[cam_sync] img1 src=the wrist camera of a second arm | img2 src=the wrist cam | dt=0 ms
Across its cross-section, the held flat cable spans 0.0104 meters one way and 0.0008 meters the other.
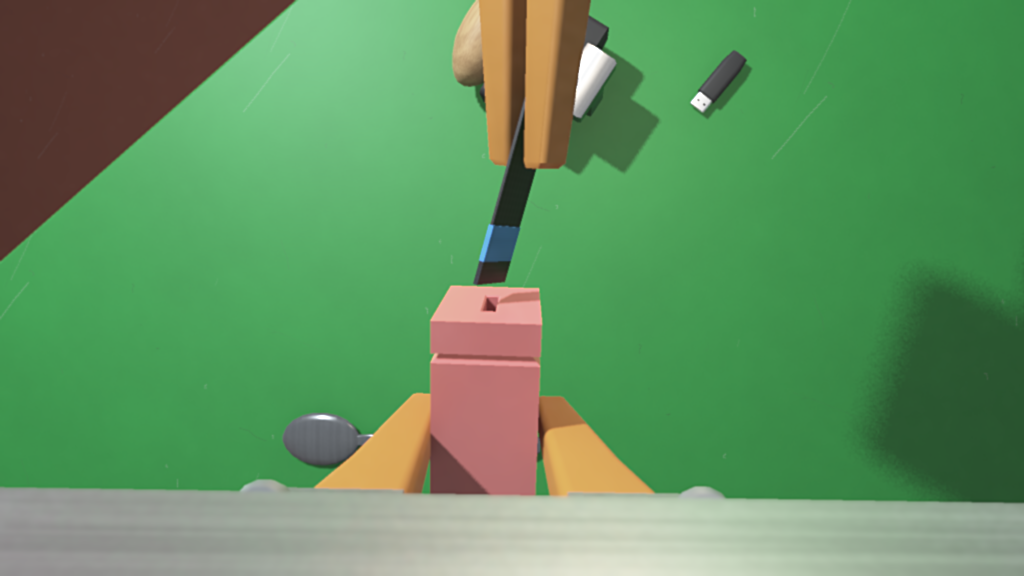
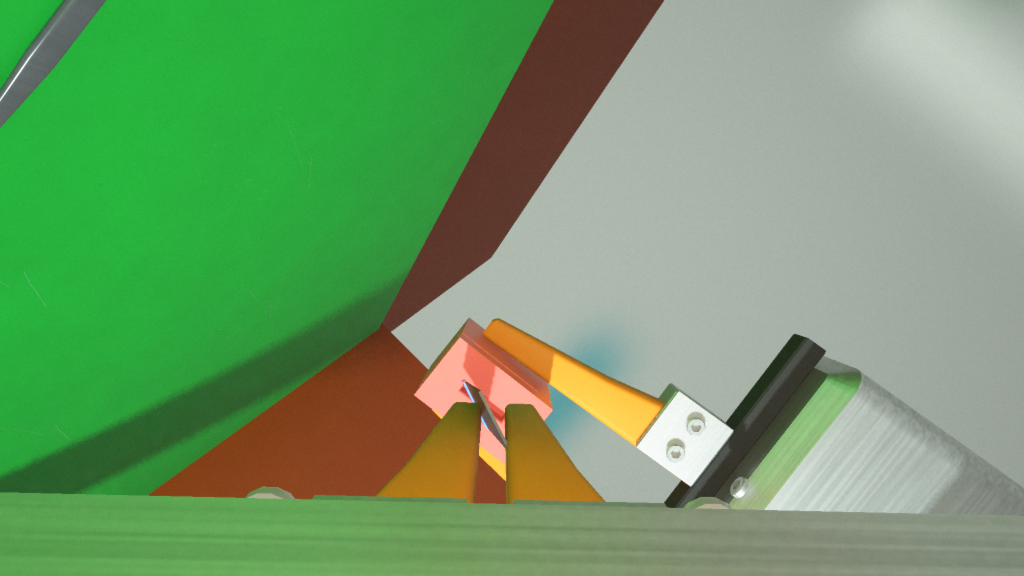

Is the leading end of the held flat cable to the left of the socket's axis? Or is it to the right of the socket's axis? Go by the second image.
left

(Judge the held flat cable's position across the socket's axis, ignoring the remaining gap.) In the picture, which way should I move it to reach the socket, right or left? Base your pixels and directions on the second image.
right

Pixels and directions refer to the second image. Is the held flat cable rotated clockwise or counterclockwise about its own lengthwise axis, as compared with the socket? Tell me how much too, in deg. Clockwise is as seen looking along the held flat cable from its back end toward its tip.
clockwise, 25°

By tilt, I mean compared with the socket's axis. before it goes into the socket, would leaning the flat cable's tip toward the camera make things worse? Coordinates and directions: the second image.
no

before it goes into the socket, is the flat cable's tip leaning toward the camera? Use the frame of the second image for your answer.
no

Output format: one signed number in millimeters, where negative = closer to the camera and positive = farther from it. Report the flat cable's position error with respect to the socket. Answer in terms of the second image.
-0.6

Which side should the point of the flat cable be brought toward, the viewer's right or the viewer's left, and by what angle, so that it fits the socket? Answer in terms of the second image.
The viewer's right, 6°

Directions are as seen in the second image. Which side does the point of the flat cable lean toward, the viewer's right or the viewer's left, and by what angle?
The viewer's left, 6°

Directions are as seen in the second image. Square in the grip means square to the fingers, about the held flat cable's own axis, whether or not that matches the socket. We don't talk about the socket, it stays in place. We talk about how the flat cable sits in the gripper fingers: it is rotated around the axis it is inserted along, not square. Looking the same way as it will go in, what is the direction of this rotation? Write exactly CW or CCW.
CCW
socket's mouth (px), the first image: (491,302)
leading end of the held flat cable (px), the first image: (489,283)
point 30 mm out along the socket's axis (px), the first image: (495,117)
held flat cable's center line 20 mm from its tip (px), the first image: (522,167)
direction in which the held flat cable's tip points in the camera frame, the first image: [-0.27, 0.94, 0.19]
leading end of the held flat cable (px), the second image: (473,401)
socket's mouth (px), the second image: (483,402)
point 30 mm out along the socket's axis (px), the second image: (475,450)
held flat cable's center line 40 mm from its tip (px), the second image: (494,420)
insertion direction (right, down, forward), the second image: [0.00, -0.10, 0.99]
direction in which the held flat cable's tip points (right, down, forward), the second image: [-0.14, 0.10, 0.99]
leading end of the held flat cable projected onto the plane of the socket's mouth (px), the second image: (474,397)
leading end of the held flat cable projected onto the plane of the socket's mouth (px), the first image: (489,299)
